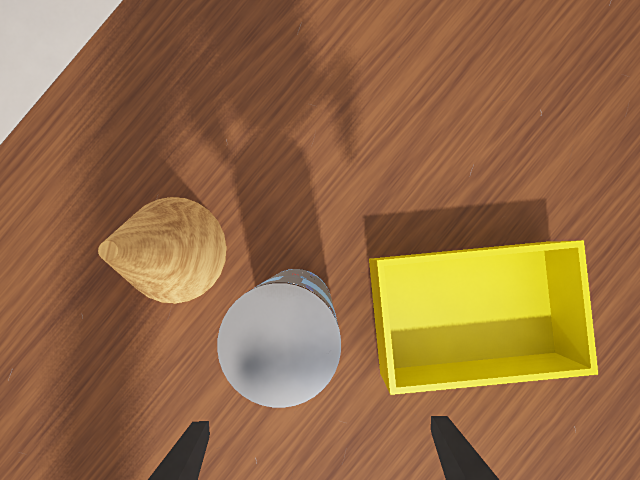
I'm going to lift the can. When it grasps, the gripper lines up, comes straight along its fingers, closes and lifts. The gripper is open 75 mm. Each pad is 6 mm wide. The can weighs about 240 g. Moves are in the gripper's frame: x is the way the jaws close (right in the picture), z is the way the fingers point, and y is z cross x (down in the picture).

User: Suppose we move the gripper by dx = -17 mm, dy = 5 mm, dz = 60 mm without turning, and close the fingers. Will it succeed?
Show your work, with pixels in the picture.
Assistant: Open fingertips: (203, 354) and (361, 351)
Their height above the table: 113 mm
Way in: clear.
The fingers overlap it by 23 mm from their tips.
Width at the pads: 51 mm
Once gripped, the pads press on it about 10° from head-on.
Weight: about 240 g
Center of mass: (289, 319)
The pads can hold that.
Answer: Yes.
